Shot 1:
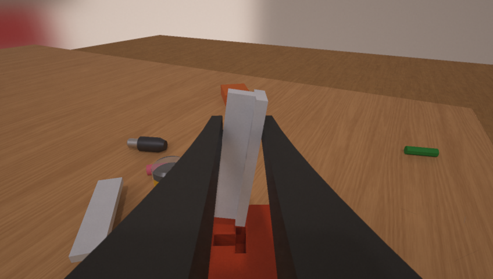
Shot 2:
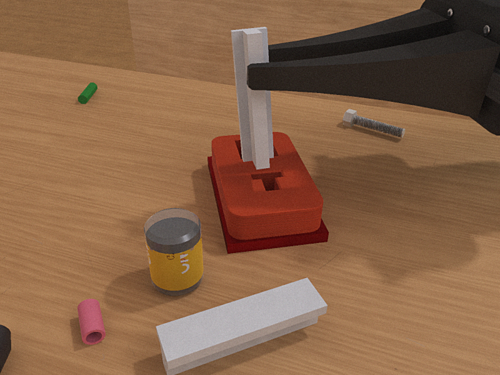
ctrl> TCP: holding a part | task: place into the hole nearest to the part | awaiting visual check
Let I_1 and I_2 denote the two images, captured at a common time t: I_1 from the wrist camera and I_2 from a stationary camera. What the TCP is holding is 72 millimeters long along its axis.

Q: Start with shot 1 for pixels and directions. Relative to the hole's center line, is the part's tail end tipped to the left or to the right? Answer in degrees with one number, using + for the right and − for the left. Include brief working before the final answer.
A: Leading end at [229, 214]
50 mm back along its center line: [240, 135]
If it were straight, that would be at [226, 138]
The difference has a component of 14.9 px to the right
At about 2.03 px/mm, that's 14.9 / 2.03 = 7.3 mm
Its tail end leans asin(7.3 / 50) = 8° that way, so its leading end points to the left
So: 8

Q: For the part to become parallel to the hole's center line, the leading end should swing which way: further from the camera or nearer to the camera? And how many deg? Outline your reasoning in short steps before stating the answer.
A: If it were straight, the part would be seen about 45° from end-on
It's seen about 49° from end-on
Its tail end leans 49 - 45 = 4° further from the camera, so its leading end points nearer to the camera
So: further, 4°

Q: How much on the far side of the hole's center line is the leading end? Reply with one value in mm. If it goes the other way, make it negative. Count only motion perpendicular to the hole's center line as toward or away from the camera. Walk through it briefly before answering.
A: Shot 1: leading end at [229, 214], hole at [229, 238]
Shot 2: leading end at [260, 162], hole at [269, 180]
Let g be the gap along the axis, d the offset away from shot 1's camera, and s the offset to the right in shot 1
s ≈ 0.2 mm
In shot 1 it looks 13.4 mm out along the axis: 0.65 g + 0.76 d = 13.4
In shot 2 it looks 10.1 mm out along the axis: 0.83 g - 0.17 d + 0.53 s = 10.1
Solving: g = 13.3 mm, d = 6.2 mm
So: 6.2

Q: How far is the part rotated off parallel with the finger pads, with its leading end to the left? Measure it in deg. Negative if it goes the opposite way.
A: 8
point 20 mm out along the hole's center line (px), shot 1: [228, 213]
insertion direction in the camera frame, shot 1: [0.00, 0.88, 0.48]
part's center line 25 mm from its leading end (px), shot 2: [257, 120]
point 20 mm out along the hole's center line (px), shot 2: [270, 151]
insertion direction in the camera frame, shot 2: [-0.02, 0.82, 0.57]
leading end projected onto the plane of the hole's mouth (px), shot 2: [259, 181]
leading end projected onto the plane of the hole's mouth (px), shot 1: [229, 230]

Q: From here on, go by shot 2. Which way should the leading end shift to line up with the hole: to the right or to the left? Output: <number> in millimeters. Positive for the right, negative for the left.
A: 5.9

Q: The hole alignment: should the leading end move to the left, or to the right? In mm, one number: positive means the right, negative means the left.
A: 5.9
